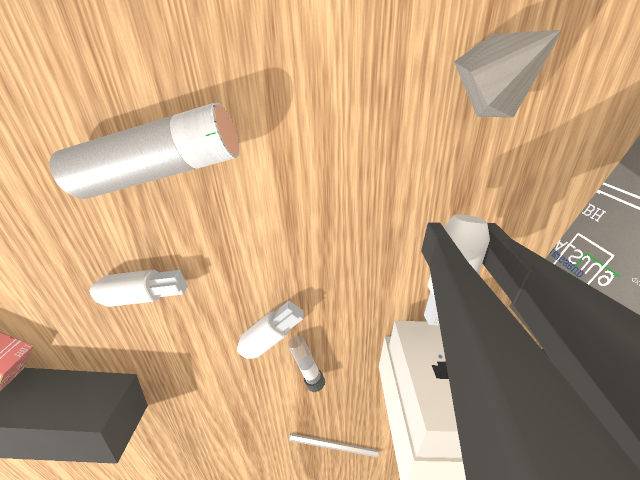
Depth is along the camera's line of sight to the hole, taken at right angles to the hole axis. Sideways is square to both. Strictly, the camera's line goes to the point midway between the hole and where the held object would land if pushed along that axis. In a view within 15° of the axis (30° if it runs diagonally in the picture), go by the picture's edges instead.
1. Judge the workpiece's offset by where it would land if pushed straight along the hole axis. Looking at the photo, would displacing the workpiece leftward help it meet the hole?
No
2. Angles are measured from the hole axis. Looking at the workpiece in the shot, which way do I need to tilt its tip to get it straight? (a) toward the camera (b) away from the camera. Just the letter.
b
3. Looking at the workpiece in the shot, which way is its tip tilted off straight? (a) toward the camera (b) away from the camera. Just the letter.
a
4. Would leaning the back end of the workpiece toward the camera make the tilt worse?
No
